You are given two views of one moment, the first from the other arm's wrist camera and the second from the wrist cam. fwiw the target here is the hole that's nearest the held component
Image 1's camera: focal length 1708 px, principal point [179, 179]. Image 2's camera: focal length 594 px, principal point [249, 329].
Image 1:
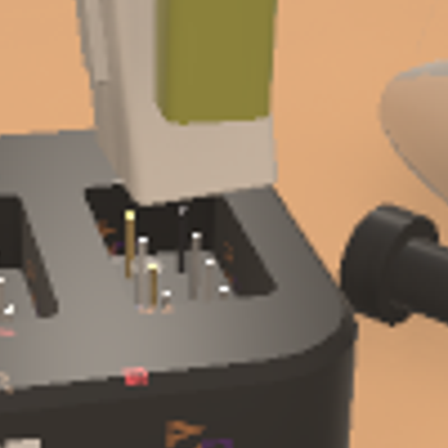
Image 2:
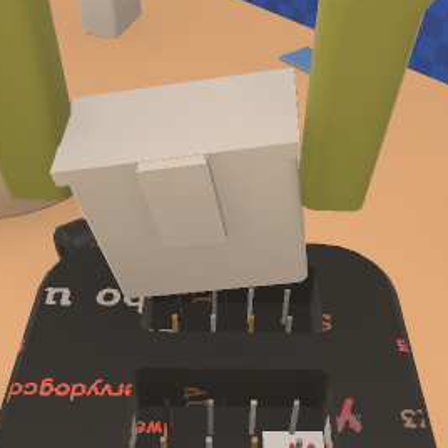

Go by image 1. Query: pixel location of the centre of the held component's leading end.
[182, 163]

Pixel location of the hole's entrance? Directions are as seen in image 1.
[175, 237]

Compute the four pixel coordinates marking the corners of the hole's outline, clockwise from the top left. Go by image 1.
[80, 187], [212, 176], [281, 293], [132, 309]

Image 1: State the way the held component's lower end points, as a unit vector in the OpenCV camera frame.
[0.11, 0.96, 0.28]

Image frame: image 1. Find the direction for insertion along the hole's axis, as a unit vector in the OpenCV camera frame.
[-0.02, 0.90, 0.43]

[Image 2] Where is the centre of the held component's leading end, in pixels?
[215, 254]

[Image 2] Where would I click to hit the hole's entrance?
[232, 296]

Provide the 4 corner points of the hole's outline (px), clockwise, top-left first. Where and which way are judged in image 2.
[148, 262], [315, 264], [324, 333], [139, 331]

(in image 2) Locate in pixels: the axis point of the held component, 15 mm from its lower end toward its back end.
[192, 175]

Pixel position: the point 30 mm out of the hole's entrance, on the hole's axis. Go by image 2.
[236, 119]

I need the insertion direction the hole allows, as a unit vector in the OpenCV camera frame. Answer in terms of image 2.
[-0.04, 0.66, 0.75]

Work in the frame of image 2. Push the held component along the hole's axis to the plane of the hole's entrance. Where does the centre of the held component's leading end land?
[215, 289]

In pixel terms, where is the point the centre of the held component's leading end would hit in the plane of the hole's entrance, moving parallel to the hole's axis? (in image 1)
[181, 225]

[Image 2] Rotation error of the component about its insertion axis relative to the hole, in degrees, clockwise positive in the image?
+1.5

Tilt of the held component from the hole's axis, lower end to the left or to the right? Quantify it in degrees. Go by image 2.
11.0° right

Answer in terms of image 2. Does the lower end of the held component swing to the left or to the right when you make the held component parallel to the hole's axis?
left

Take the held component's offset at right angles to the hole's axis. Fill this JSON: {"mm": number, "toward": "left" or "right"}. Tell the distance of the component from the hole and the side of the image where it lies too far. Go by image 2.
{"mm": 2.7, "toward": "left"}

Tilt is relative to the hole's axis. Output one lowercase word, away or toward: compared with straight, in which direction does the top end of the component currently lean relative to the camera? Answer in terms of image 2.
toward

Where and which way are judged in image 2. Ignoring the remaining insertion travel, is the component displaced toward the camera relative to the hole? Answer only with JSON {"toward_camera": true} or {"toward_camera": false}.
{"toward_camera": false}

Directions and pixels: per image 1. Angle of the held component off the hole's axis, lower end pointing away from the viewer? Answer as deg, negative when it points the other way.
-9.5
